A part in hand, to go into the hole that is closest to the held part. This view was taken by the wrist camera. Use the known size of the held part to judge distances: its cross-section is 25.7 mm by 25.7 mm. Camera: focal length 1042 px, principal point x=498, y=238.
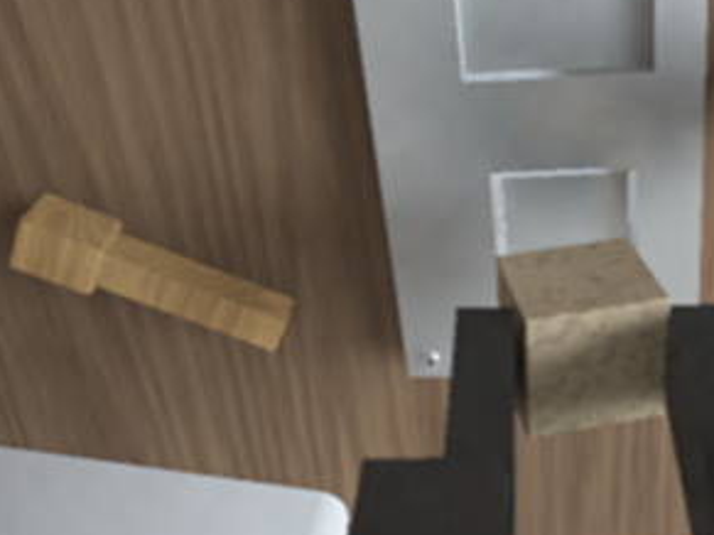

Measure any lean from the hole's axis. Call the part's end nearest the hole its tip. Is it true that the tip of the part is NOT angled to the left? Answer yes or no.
no

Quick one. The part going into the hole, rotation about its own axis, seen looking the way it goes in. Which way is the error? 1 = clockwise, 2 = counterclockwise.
1

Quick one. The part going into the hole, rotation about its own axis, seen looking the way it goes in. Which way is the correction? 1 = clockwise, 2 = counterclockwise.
2

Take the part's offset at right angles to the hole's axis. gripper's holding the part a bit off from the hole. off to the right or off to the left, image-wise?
to the left

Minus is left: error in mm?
-1.1 mm
